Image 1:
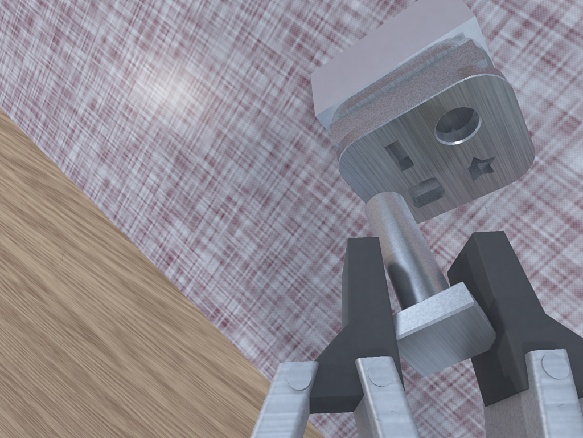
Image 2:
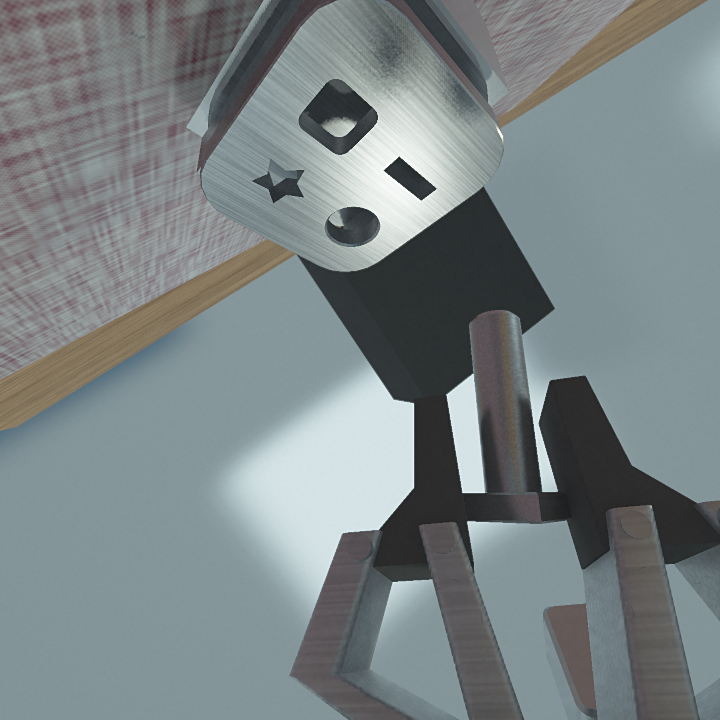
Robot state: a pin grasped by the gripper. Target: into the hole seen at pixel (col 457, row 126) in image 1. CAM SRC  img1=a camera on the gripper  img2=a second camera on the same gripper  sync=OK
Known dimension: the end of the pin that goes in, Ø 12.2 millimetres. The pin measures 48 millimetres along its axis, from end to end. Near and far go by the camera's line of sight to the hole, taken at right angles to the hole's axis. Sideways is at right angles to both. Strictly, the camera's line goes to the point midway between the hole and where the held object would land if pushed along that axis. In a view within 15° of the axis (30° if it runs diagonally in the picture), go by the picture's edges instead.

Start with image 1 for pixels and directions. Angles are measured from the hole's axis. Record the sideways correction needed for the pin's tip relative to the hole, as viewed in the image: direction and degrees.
Right, 7.7°
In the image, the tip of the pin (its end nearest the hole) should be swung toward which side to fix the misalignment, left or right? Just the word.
right
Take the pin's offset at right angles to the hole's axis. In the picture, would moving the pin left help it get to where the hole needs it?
No
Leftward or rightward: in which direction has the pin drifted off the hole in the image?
Leftward
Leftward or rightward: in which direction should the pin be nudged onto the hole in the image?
Rightward
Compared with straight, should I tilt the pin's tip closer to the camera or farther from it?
Closer to the camera.
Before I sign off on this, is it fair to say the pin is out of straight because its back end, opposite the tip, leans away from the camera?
No
